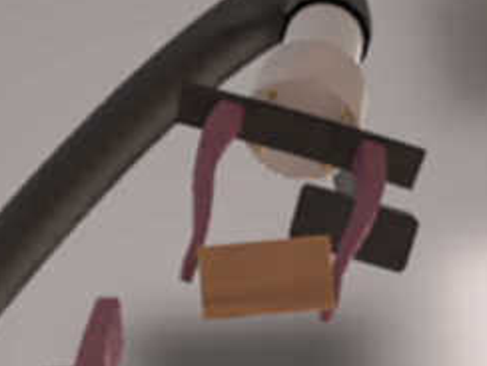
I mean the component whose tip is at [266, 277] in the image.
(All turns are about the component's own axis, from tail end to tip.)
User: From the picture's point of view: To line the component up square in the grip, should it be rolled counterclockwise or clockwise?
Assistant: Clockwise

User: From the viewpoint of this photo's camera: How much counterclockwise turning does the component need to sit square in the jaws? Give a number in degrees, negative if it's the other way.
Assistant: -21

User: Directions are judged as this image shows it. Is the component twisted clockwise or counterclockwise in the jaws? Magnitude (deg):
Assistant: 21° counterclockwise

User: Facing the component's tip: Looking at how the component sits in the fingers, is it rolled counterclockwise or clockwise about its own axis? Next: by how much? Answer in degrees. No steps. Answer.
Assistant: 21° counterclockwise
